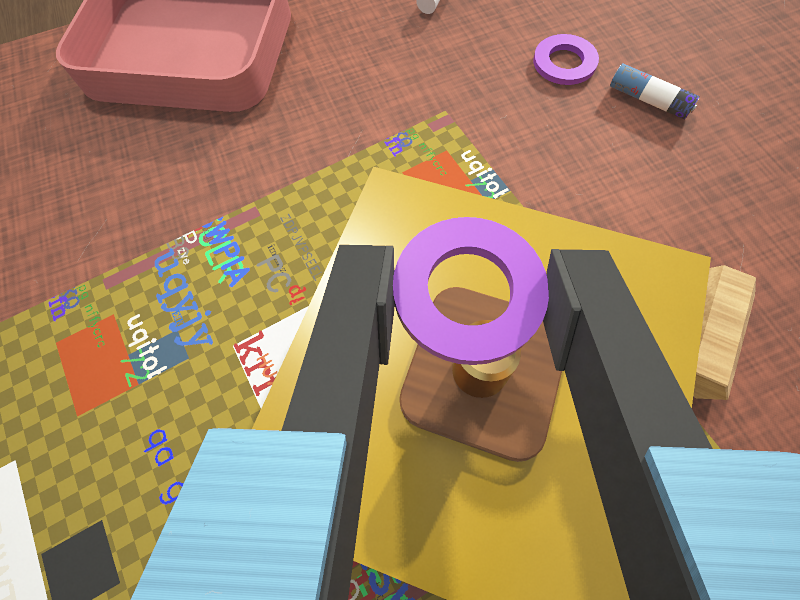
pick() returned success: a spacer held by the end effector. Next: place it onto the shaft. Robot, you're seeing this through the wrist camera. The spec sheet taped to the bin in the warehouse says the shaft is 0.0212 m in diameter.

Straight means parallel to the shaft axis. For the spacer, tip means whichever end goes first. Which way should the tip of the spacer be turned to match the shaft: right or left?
Right
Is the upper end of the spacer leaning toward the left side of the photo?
No
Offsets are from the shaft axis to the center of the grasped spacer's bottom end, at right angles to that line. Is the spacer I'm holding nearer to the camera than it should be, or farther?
It's farther than it should be.
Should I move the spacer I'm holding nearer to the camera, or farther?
I should move it nearer.
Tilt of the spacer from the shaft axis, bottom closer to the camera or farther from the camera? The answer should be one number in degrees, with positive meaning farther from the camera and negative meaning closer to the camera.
1
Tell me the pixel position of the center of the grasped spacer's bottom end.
(468, 291)
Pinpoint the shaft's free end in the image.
(489, 347)
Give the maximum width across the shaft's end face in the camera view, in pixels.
54
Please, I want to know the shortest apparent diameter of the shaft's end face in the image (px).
49
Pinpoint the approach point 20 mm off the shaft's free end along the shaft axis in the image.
(498, 327)
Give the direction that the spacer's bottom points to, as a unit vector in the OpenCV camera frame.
[0.00, 0.37, 0.93]
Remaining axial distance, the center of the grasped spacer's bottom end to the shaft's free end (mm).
31.3 mm
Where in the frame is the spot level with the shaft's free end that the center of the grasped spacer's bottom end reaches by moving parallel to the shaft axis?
(460, 329)
